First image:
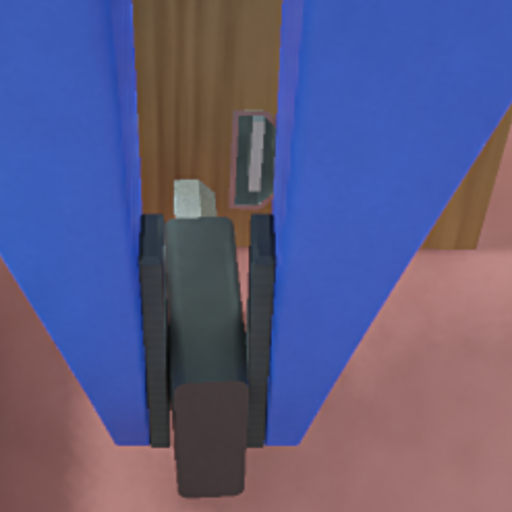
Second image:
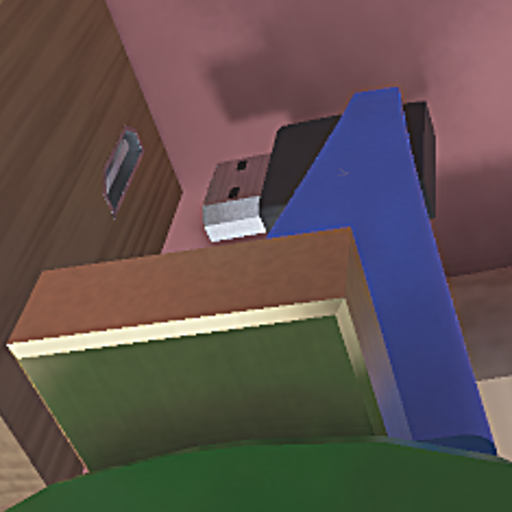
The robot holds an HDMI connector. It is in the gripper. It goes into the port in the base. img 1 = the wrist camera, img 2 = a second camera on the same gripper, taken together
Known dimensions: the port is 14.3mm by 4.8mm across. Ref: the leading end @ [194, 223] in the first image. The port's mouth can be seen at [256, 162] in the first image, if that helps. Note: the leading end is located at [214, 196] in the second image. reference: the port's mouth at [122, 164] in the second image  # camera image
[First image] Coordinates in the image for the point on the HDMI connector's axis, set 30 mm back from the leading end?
[210, 436]

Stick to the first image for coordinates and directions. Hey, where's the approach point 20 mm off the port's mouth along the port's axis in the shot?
[261, 286]

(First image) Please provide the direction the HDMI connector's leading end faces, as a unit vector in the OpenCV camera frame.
[-0.06, -0.78, 0.62]

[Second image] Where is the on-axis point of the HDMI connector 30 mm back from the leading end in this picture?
[423, 157]

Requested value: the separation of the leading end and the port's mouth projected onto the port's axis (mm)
11 mm

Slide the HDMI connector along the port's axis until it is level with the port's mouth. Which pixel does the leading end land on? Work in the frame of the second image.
[140, 207]

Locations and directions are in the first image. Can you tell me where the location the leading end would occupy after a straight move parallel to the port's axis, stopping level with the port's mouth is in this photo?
[195, 160]

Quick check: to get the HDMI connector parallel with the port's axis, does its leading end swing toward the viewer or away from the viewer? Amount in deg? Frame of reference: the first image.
Toward, 1.1 degrees

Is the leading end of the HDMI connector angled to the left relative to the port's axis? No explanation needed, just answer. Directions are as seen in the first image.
Yes

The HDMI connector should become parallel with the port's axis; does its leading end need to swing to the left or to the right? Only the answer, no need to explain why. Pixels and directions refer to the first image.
Right

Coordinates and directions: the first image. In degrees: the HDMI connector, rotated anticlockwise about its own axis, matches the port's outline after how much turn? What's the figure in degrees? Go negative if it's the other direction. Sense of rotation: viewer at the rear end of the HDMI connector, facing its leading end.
-1.1

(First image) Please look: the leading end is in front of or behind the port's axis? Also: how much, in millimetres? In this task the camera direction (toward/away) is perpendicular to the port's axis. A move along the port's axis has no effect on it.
0 mm

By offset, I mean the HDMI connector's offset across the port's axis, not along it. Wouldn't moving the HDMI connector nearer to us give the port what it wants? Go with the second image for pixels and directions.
Yes

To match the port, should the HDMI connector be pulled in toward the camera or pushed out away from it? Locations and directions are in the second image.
Pulled in
